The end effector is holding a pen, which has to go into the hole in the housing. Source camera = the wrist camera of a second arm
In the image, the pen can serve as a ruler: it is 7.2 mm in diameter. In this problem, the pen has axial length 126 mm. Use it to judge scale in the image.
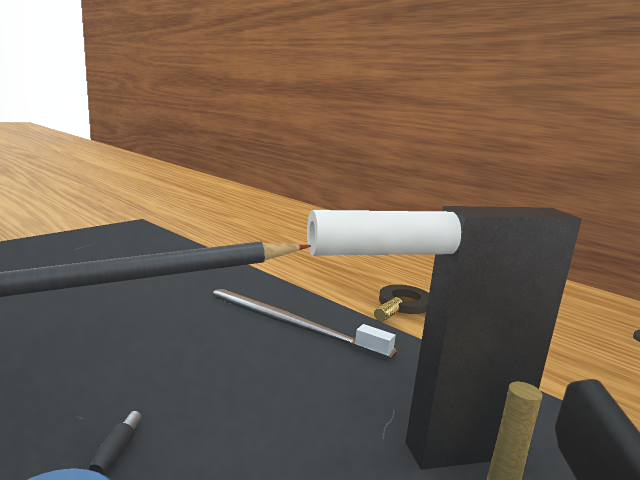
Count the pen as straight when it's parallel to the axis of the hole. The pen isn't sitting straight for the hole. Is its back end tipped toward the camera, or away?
Toward
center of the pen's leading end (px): (310, 245)
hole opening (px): (312, 232)
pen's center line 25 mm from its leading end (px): (238, 254)
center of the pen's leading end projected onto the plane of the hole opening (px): (311, 245)

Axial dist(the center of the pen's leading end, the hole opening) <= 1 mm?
yes
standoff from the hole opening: 0.2 mm
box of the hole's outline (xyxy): [309, 220, 315, 244]
